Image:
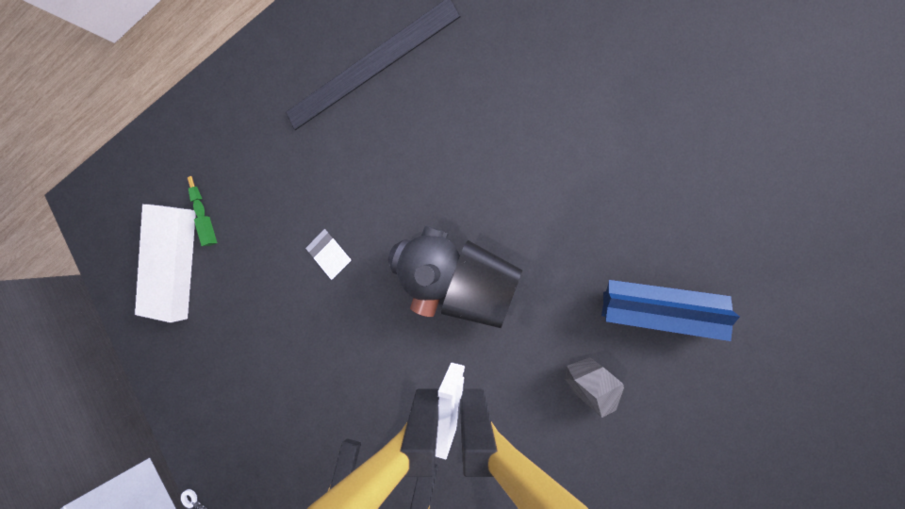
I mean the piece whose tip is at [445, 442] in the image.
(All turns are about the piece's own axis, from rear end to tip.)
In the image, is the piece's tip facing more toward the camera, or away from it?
Away

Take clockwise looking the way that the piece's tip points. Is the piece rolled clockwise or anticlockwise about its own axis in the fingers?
Clockwise

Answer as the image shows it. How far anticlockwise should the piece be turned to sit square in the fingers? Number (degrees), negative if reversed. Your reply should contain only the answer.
15
